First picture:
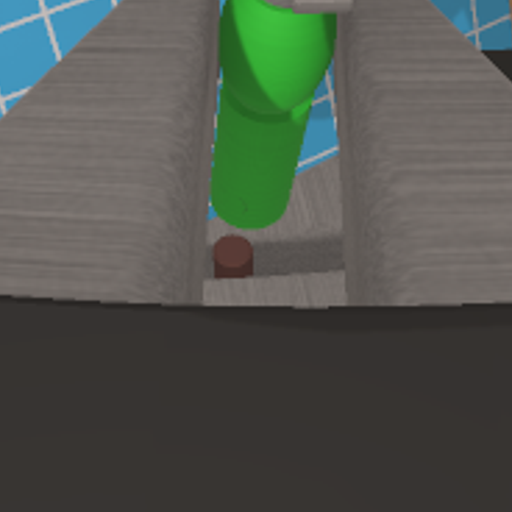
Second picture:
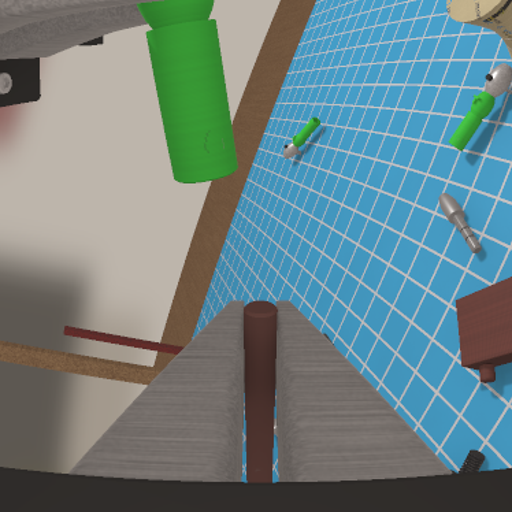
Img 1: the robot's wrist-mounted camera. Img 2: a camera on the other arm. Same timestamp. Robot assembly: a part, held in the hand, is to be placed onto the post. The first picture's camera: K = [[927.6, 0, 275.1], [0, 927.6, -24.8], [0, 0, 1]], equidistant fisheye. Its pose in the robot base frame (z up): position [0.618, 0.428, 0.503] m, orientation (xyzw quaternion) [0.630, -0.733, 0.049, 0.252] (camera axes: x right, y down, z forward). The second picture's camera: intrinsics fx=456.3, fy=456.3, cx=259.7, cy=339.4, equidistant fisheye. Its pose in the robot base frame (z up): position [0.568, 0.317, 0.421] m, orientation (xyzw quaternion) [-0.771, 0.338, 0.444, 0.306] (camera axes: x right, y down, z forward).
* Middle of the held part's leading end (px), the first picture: (248, 196)
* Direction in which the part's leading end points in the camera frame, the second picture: [0.12, 0.80, 0.59]
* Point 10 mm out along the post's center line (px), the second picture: (260, 257)
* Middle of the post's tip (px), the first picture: (232, 248)
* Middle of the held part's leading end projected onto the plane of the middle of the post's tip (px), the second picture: (212, 310)
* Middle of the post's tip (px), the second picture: (260, 306)
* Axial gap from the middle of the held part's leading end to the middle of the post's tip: 25 mm
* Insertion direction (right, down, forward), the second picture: [0.00, 0.85, 0.53]
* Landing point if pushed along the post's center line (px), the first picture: (251, 293)
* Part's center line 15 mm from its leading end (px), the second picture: (190, 84)
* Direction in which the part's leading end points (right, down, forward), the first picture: [-0.11, 0.70, 0.71]
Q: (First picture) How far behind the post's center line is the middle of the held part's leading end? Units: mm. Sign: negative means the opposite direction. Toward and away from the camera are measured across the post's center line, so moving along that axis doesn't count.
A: -9
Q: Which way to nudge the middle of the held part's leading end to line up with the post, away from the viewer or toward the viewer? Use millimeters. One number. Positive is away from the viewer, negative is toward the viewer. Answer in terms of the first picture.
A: 9
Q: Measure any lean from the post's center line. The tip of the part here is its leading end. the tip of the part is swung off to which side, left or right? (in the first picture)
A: left
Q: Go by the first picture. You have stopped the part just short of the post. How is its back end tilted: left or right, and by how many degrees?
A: Right, 6°
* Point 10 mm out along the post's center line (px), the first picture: (230, 212)
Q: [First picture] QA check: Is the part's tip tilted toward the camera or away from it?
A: The tip is tilted 7° away from the camera.
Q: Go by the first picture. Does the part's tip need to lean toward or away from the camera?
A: It needs to lean toward the camera.
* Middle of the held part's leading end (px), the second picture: (206, 173)
